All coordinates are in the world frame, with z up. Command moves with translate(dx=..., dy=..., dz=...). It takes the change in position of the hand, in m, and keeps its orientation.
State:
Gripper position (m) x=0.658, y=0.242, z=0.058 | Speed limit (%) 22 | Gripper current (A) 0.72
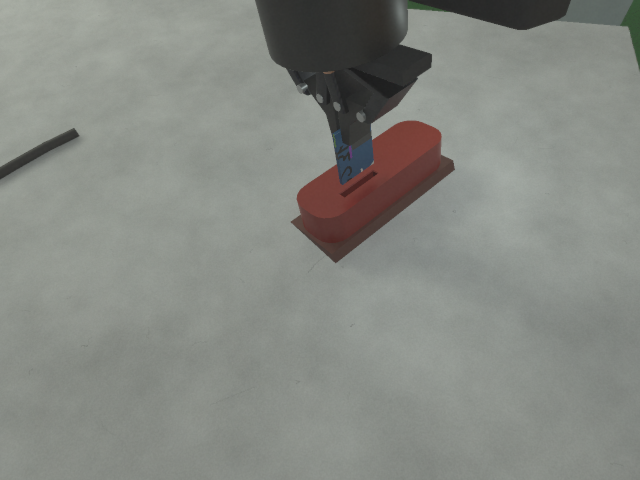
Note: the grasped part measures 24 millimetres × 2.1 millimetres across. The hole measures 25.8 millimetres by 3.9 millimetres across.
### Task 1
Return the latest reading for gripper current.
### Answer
0.72 A
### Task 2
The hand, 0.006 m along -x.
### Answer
translate(dx=-0.006, dy=0.000, dz=0.000)
